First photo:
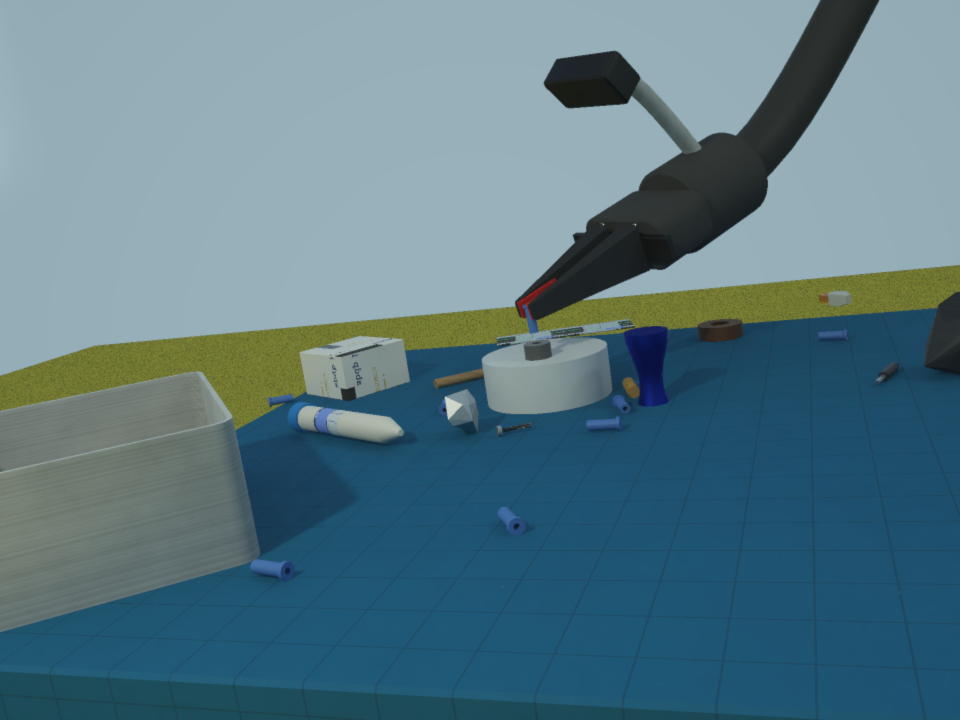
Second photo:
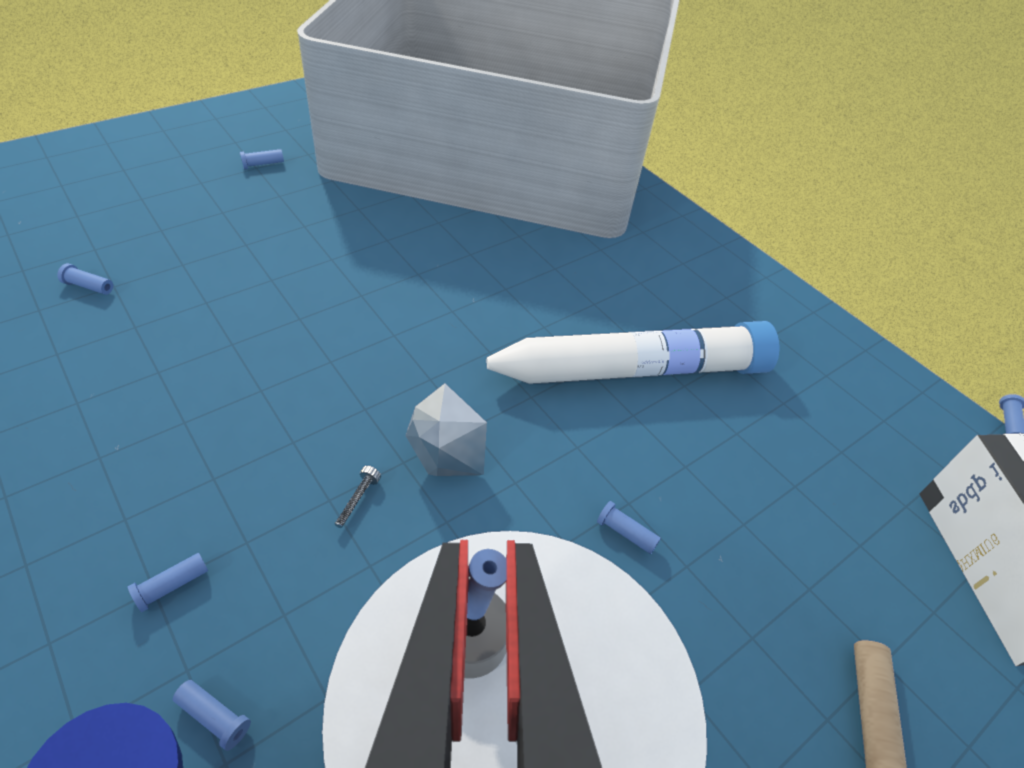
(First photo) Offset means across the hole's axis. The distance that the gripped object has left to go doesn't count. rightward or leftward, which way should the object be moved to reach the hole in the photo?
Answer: rightward

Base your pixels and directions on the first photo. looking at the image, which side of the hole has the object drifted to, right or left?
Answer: left

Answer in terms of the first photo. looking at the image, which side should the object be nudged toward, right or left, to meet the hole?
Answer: right

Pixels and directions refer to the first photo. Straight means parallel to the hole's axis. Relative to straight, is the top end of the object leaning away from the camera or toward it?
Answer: It leans 6 degrees away from the camera.

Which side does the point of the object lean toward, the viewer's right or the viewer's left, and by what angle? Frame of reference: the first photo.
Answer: The viewer's right, 4°

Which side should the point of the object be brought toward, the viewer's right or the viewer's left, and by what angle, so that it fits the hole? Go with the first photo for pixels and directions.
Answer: The viewer's left, 4°
